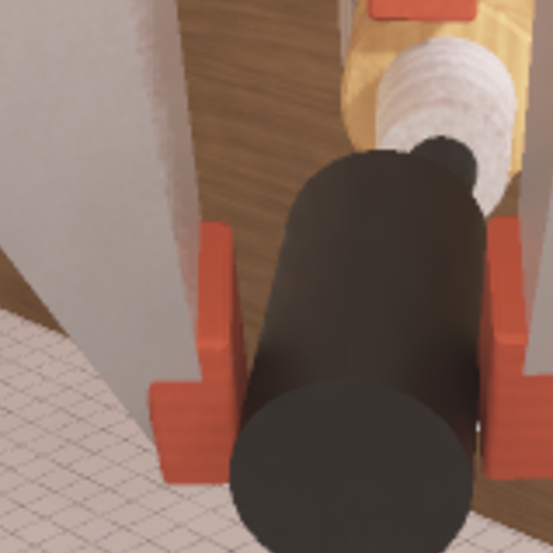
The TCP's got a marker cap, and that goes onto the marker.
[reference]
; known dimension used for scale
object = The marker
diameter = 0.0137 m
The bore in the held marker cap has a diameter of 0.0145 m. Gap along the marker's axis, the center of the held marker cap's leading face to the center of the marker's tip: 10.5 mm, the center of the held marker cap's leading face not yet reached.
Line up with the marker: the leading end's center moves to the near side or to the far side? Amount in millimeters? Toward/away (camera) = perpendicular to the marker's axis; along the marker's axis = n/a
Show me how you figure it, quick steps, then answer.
Leading end at [386, 241], marker at [437, 220]
Gap along the axis ≈ 10.5 mm
Pushed straight on, it lands at [393, 185]
Its miss has a component of 30.6 px to the near side
Scale that way ≈ 10.45 px/mm
Offset = 30.6 / 10.45 = 2.9 mm
So: 2.9 mm to the far side

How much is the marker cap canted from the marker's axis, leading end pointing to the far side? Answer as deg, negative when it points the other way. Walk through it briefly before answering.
If it were straight, the marker cap would be seen about 27° from end-on
It's seen about 28° from end-on
Its back end leans 28 - 27 = 1° to the far side, so its leading end points to the near side
So: -1

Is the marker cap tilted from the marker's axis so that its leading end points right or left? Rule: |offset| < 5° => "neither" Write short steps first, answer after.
Leading end at [386, 241]
30 mm back along its center line: [356, 443]
If it were straight, that would be at [364, 437]
The difference has a component of 7.0 px left
At about 14.19 px/mm, that's 7.0 / 14.19 = 0.5 mm
Its back end leans asin(0.5 / 30) = 1° that way, so its leading end points right
So: neither

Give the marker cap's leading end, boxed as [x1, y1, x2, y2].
[286, 148, 488, 329]

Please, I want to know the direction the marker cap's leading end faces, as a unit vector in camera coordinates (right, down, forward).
[0.07, -0.61, 0.79]

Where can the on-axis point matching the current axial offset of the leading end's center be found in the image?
[433, 277]

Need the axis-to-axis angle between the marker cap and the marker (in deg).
2
